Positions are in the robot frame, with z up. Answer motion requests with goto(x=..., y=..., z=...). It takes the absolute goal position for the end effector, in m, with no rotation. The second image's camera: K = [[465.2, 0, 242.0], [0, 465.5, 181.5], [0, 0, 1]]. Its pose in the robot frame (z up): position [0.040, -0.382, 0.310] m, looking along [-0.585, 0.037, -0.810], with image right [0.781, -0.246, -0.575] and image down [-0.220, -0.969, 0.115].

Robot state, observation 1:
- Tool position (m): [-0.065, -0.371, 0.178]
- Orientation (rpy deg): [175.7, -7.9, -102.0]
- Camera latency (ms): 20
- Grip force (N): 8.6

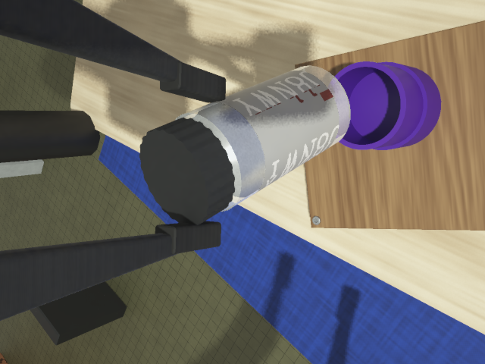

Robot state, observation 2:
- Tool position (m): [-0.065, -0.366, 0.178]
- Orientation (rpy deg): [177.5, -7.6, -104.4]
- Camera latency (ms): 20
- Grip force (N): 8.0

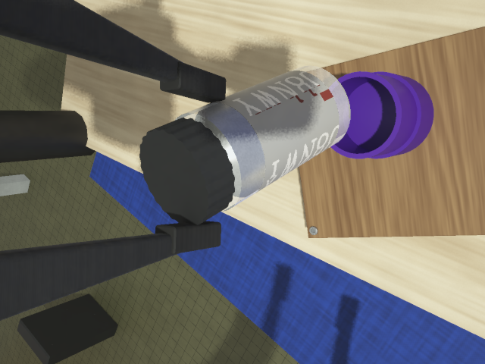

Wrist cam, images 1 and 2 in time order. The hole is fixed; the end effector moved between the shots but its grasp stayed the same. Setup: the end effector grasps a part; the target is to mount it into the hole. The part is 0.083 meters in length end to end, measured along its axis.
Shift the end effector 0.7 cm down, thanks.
goto(x=-0.065, y=-0.366, z=0.171)
